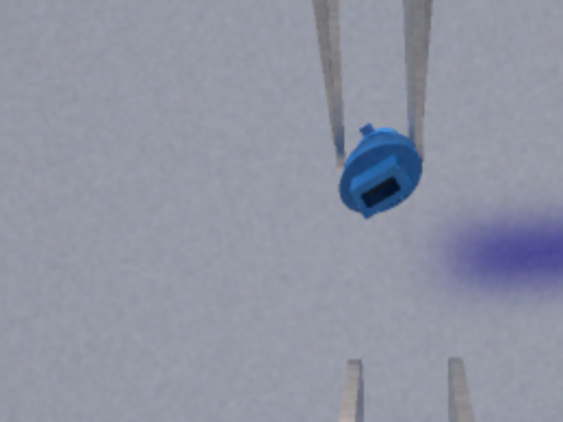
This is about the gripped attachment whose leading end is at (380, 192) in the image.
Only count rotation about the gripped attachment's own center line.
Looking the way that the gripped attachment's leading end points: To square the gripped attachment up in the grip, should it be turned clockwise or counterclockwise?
Counterclockwise
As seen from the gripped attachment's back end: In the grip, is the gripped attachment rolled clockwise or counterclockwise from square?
Clockwise
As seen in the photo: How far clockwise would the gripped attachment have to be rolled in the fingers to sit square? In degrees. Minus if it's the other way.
29
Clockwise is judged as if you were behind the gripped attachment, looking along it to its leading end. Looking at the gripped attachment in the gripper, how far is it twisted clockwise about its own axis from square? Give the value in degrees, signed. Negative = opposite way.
29
